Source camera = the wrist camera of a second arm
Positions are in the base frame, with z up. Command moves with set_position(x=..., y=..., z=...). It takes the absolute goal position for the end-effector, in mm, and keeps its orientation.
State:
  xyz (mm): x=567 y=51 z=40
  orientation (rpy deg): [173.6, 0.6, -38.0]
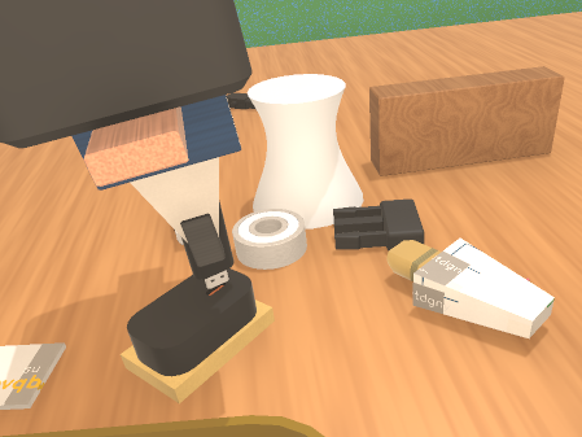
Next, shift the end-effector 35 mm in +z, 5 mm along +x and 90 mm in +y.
set_position(x=572, y=141, z=75)
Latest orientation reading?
[173.6, 0.6, -38.0]
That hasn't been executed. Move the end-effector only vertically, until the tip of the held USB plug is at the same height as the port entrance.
set_position(x=567, y=51, z=39)
